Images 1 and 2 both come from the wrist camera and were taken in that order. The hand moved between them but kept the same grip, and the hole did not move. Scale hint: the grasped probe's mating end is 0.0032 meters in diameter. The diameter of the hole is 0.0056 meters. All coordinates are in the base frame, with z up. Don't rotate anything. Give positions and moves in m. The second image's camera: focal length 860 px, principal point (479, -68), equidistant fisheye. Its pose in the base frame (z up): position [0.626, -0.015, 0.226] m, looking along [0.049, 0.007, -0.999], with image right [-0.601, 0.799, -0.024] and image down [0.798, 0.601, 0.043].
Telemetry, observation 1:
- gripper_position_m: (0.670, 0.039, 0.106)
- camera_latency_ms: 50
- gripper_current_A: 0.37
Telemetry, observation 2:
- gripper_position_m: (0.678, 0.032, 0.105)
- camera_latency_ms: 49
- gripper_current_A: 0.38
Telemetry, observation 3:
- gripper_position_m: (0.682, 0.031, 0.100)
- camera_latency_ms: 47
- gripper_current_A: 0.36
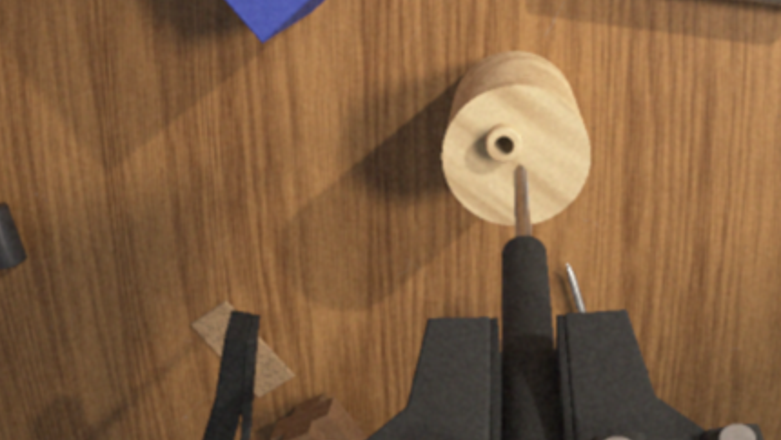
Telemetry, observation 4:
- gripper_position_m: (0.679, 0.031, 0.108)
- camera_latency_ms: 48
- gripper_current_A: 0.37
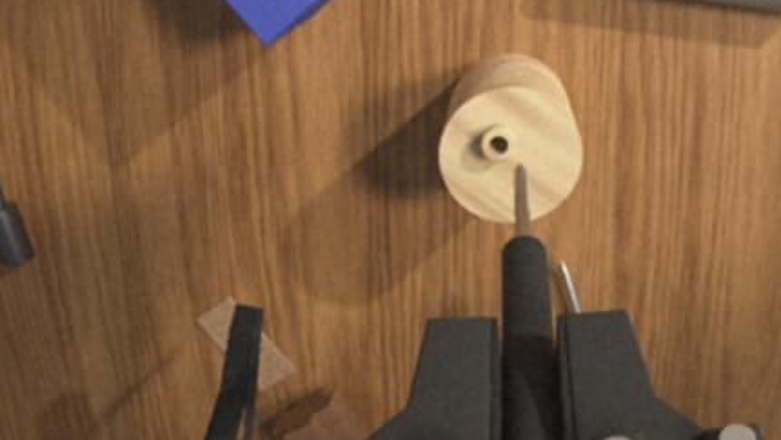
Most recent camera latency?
48 ms
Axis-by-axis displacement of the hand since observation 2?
(0.001, -0.001, 0.003)
